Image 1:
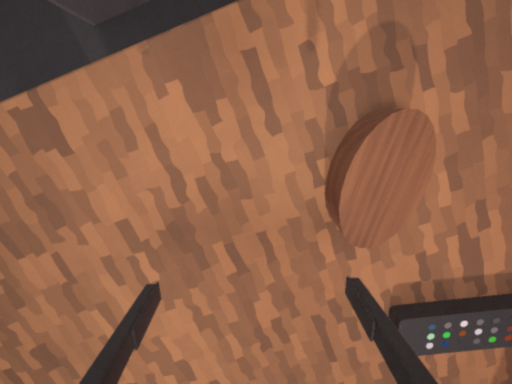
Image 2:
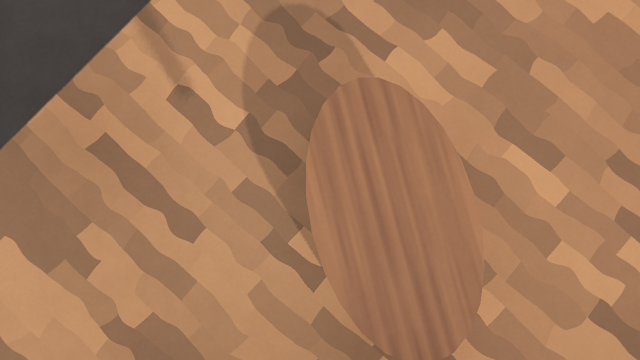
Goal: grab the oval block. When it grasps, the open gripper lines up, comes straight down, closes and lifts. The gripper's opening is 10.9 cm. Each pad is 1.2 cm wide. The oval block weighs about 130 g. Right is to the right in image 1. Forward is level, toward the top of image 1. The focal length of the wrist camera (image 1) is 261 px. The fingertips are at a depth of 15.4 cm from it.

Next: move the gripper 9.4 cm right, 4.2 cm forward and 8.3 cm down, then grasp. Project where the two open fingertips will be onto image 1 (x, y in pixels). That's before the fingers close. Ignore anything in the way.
[298, 182] and [424, 179]

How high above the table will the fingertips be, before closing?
1.0 cm

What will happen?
It's held firmly, and lifts cleanly.

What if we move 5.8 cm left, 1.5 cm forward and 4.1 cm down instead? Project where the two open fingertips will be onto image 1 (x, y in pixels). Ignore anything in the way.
[95, 236] and [248, 231]

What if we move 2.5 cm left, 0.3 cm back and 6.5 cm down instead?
[156, 242] and [287, 238]

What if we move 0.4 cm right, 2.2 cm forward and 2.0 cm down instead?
[172, 240] and [343, 235]

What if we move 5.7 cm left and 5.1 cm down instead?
[107, 248] and [249, 244]

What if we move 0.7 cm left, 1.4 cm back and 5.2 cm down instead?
[174, 263] and [311, 258]

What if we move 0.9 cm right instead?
[176, 290] and [360, 284]

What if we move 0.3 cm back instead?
[160, 295] and [344, 289]

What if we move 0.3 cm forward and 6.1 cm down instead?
[184, 237] and [319, 233]
